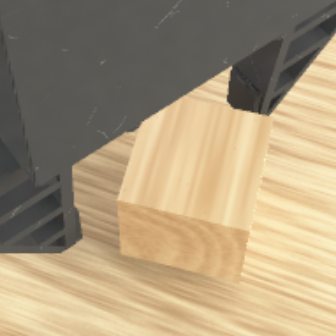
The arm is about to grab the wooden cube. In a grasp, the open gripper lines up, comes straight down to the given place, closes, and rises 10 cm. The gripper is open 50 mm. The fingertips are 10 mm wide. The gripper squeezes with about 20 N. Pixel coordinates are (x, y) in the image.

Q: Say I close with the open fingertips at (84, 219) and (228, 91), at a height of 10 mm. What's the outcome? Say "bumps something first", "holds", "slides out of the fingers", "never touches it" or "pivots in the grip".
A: slides out of the fingers
